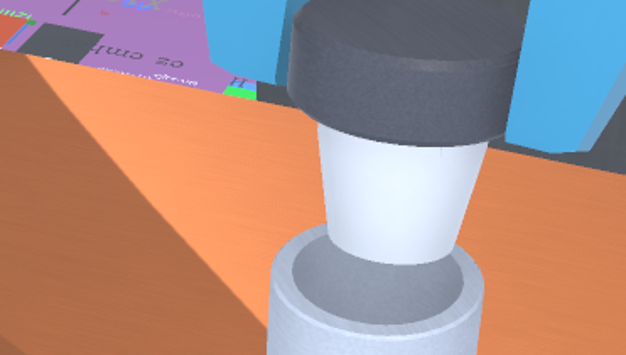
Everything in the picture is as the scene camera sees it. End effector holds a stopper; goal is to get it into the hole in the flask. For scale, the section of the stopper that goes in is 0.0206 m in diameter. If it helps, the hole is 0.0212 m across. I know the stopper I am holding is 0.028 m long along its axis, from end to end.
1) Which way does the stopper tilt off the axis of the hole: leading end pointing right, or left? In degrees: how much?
1° left
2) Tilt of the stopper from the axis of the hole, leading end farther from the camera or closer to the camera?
closer
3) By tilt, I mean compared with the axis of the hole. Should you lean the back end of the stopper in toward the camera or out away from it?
toward
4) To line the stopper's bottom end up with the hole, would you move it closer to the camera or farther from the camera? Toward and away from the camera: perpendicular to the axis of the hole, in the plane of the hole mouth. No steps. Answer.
closer
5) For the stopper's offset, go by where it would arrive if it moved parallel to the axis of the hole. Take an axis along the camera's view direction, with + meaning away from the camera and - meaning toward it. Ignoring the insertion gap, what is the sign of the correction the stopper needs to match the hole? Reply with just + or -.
-
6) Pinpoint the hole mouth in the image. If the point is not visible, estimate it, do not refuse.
(378, 274)
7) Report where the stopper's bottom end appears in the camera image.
(391, 237)
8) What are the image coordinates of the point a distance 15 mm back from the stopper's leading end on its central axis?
(403, 124)
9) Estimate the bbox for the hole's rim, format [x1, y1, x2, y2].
[292, 227, 463, 324]
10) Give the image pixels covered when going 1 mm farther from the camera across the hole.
4.6
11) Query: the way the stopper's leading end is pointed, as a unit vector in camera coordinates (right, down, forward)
[-0.10, 0.91, 0.39]
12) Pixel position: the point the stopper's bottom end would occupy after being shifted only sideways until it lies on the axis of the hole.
(380, 252)
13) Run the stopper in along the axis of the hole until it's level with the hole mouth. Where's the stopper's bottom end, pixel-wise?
(389, 259)
